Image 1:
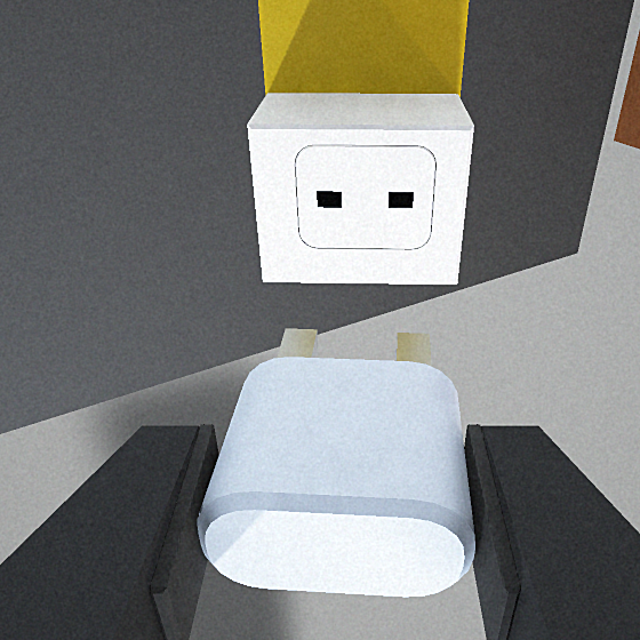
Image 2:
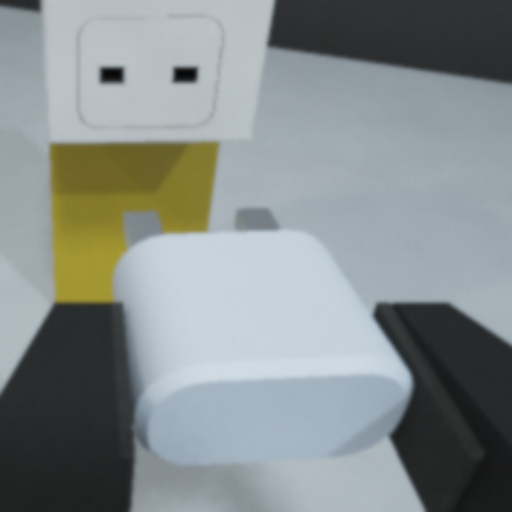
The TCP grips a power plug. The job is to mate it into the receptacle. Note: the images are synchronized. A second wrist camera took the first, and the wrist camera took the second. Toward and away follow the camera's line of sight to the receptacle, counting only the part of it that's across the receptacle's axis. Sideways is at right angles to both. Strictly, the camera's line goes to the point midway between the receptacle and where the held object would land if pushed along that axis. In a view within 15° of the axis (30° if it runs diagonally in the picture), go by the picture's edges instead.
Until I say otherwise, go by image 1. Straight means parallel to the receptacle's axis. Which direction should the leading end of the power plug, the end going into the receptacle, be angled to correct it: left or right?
left
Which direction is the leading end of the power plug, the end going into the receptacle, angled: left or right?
right
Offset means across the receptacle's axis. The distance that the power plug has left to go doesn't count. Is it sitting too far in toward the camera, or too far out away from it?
Too far in toward the camera
